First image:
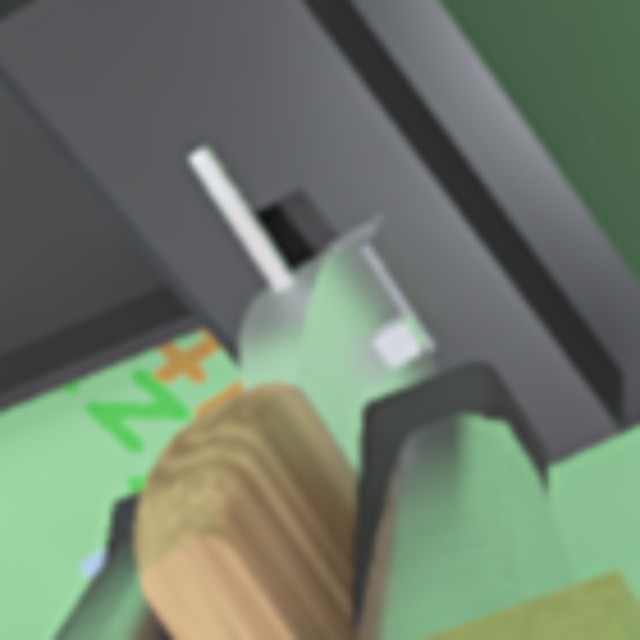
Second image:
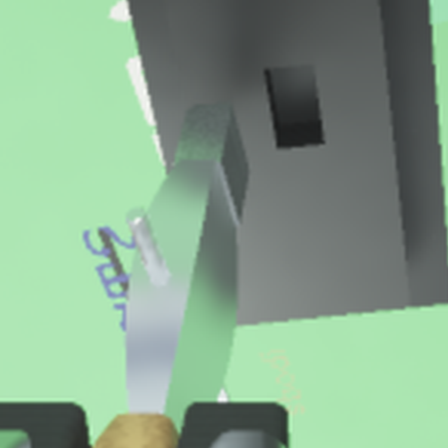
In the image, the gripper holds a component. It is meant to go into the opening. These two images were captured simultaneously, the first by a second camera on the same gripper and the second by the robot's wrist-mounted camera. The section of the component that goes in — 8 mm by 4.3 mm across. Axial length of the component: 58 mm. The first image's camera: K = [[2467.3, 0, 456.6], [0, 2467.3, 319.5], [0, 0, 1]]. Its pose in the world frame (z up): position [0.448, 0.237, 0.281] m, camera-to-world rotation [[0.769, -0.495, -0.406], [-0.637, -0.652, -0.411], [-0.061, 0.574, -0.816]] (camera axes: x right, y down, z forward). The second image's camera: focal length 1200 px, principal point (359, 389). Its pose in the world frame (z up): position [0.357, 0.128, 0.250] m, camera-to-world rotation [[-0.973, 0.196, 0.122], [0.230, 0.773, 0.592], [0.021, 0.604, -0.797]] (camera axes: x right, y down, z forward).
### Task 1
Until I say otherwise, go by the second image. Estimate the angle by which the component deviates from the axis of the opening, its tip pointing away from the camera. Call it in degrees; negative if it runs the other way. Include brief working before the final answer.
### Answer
Tip at (221, 129)
30 mm back along its center line: (169, 380)
If it were straight, that would be at (193, 300)
The difference has a component of 92.2 px away from the camera
At about 10.42 px/mm, that's 92.2 / 10.42 = 8.8 mm
Its back end leans asin(8.8 / 30) = 17° that way, so its tip points towards the camera
=> -17

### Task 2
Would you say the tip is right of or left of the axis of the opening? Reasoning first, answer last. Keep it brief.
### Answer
Tip at (221, 129), opening at (294, 107)
Gap along the axis ≈ 6.4 mm
Pushed straight in, it lands at (225, 102)
Its miss has a component of 69.4 px left
Scale that way ≈ 10.04 px/mm
Offset = 69.4 / 10.04 = 6.9 mm
=> left

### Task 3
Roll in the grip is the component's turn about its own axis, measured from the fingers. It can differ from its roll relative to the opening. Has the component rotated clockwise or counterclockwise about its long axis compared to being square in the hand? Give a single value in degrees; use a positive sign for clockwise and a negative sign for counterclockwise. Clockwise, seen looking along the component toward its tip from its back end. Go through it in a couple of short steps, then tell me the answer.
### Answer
Across its tip, its midline runs from (203, 130) to (238, 128)
Square in the fingers, that would run from (203, 129) to (239, 130)
So it's rolled about 7° counterclockwise
=> -7

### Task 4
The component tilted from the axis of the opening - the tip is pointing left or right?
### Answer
right
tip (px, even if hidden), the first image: (390, 272)
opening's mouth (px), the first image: (307, 247)
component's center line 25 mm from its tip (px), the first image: (336, 395)
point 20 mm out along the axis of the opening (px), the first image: (273, 420)
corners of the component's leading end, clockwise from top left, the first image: (344, 245), (386, 220), (437, 299), (395, 323)
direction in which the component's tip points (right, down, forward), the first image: [0.10, -0.30, 0.95]
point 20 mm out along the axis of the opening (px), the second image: (290, 203)
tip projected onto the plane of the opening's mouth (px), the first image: (398, 221)
